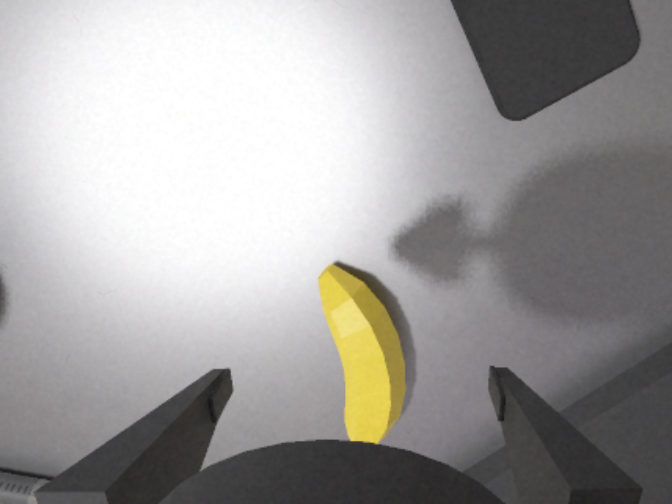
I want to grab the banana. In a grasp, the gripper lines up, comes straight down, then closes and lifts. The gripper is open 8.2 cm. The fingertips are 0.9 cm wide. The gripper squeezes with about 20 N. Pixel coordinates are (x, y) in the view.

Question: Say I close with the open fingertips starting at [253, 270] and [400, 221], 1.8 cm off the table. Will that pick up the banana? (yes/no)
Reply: no
